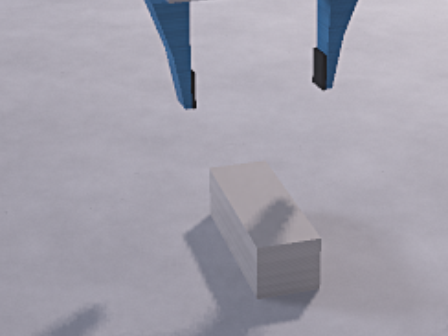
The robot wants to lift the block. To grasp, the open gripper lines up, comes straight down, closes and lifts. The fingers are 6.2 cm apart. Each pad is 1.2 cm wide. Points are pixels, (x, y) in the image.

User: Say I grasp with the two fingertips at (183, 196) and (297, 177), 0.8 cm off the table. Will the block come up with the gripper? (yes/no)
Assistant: no
